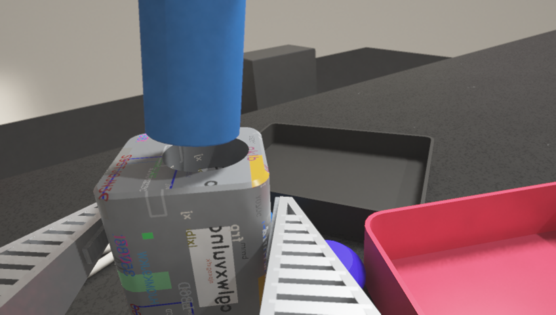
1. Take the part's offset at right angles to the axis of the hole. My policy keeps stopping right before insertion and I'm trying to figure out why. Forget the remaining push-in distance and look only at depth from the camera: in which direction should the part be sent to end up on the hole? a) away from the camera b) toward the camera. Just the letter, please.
a
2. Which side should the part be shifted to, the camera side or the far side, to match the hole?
The far side, 4.8 mm.
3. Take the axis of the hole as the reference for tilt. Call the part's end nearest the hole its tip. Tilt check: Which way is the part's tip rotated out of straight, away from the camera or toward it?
The tip is rotated 4° toward the camera.
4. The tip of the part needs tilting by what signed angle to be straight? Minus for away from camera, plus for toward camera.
-4°
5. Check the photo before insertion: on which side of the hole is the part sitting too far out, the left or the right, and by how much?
The left, 2.7 mm
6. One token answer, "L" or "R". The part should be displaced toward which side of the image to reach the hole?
R
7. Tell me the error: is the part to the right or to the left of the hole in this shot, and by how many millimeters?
To the left, 2.7 millimeters
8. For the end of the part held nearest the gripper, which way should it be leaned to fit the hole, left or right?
left
